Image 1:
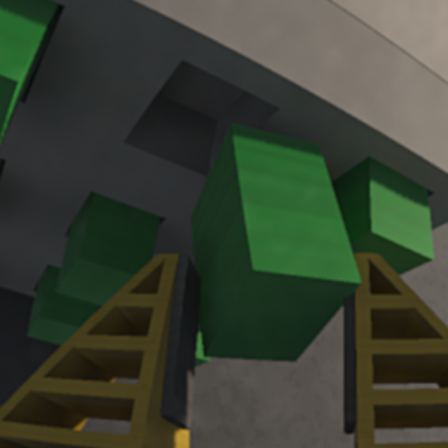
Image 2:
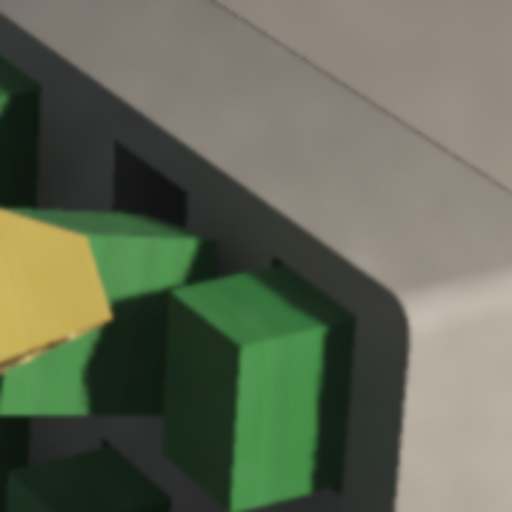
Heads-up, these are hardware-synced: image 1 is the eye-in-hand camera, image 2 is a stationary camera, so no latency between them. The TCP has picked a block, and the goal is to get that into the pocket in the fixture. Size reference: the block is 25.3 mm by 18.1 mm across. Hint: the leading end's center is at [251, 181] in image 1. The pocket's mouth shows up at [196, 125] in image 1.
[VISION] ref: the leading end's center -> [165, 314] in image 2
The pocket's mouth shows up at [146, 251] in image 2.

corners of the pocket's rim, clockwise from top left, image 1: [182, 59], [280, 108], [207, 177], [122, 142]
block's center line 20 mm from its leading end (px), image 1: [265, 258]
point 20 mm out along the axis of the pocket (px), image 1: [179, 212]
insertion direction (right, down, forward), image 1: [0.00, -0.90, 0.44]
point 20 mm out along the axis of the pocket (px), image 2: [26, 278]
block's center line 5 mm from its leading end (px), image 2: [137, 313]
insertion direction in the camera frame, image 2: [0.91, -0.21, 0.35]
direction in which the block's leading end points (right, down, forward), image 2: [0.86, 0.01, 0.52]
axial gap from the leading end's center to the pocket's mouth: 6 mm
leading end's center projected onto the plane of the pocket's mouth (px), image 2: [199, 306]
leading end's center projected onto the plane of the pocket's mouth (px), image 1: [254, 159]
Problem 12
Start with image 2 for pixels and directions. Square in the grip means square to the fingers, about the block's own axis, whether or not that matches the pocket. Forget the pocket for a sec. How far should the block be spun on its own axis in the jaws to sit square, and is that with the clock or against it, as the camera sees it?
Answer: 28 degrees against the clock
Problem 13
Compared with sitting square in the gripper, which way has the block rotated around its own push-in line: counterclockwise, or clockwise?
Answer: It has rotated clockwise, by 28 degrees.
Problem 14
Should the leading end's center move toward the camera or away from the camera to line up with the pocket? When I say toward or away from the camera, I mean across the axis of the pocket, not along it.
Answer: away
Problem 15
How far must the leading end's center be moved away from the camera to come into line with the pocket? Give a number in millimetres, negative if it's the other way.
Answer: 12
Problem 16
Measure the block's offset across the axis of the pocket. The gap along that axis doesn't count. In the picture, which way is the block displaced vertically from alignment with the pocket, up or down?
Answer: Down
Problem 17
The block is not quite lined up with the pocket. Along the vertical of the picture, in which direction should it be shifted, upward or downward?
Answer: Upward
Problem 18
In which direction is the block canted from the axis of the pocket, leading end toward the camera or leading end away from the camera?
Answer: away
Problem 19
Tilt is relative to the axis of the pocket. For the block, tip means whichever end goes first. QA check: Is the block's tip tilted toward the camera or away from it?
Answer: The tip is tilted 11° away from the camera.
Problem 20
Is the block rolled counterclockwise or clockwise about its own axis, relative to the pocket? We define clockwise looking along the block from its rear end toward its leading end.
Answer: counterclockwise
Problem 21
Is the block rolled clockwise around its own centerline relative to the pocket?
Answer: no
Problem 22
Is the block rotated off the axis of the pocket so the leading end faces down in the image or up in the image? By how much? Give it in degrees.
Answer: down, 12 deg
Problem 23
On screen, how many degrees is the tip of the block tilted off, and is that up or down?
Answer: 12°, down
